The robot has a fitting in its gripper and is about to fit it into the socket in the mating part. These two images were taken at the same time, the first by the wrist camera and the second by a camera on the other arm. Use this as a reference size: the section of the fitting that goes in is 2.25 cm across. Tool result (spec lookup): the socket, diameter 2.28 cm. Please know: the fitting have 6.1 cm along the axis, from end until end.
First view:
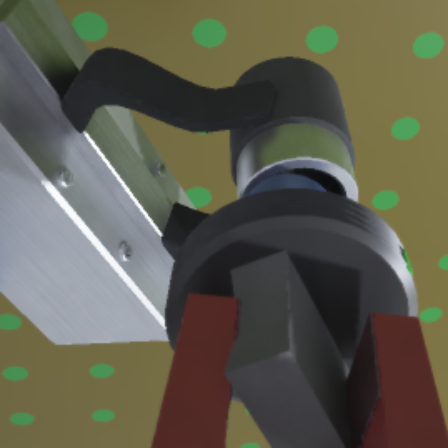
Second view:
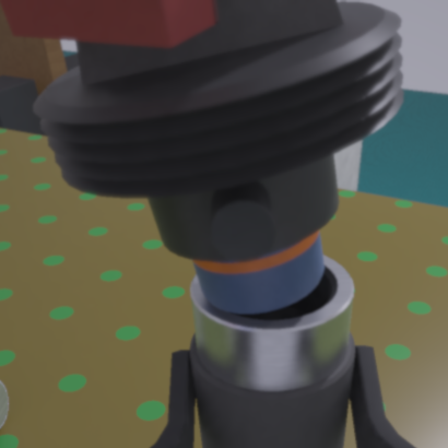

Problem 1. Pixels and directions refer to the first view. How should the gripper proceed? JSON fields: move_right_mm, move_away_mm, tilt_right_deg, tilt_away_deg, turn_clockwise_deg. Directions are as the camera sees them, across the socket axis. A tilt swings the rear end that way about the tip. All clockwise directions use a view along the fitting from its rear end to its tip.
{"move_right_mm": 3.0, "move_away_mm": 1.0, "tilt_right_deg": 2, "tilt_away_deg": 10, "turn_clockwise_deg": 0}
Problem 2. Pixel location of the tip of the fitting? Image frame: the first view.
(287, 210)
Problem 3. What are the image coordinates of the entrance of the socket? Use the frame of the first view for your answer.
(298, 204)
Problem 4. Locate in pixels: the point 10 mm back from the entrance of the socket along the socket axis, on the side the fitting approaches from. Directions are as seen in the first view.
(302, 234)
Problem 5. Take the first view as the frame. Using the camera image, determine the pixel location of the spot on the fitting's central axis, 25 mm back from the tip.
(291, 280)
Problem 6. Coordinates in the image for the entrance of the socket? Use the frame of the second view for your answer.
(272, 283)
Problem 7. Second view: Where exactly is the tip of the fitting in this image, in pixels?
(263, 279)
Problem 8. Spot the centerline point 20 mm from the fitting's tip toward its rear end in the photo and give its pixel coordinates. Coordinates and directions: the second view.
(238, 170)
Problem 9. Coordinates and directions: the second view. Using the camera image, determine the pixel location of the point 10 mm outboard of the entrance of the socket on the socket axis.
(271, 233)
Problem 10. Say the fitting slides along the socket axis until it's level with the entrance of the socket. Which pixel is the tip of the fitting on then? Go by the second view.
(263, 290)
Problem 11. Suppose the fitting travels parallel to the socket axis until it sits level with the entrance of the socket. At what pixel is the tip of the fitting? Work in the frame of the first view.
(286, 203)
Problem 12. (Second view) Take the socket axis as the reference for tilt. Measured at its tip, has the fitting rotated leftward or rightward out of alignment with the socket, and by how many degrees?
Rightward, 10°
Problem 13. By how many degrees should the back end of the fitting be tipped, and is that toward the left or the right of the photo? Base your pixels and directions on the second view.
10°, toward the right.
